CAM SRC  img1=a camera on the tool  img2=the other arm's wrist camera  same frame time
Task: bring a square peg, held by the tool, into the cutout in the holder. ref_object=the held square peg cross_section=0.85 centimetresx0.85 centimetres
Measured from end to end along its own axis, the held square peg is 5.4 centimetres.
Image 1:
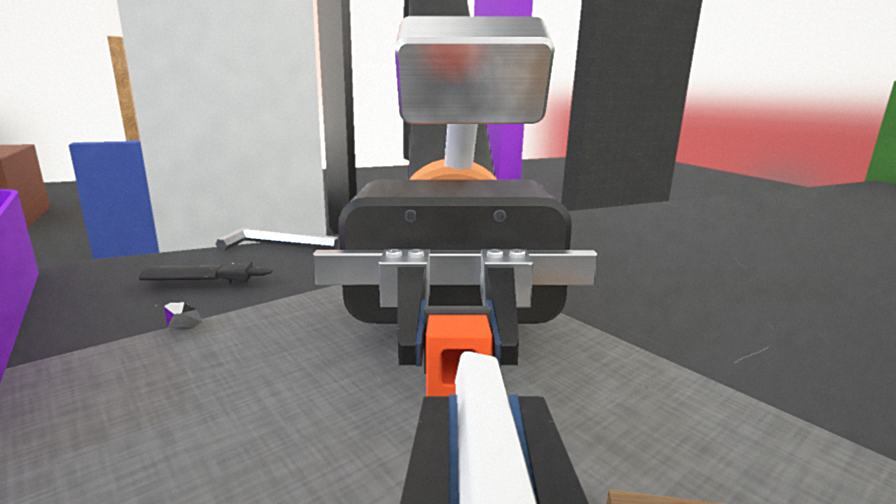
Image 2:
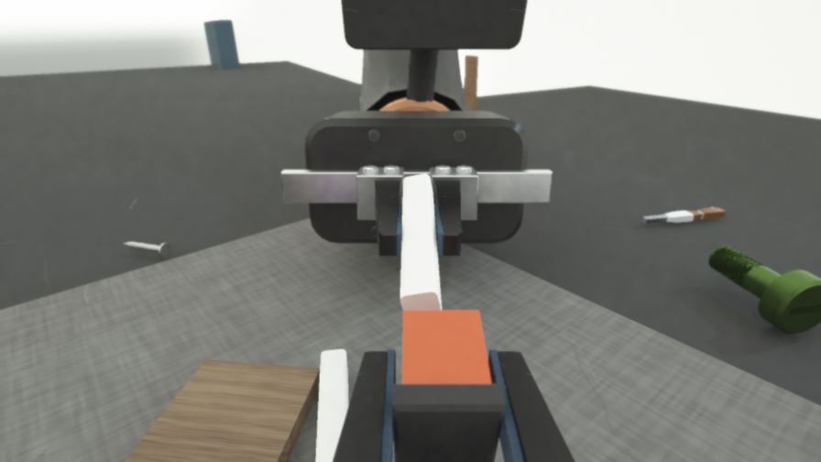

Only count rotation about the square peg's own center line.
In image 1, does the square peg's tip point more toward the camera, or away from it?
away
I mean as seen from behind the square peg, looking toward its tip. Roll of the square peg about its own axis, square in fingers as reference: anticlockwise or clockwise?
clockwise
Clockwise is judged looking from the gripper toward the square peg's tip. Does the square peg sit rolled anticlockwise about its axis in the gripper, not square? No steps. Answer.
no
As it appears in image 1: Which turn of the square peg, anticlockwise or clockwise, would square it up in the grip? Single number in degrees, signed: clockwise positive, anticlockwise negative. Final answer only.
-12.0
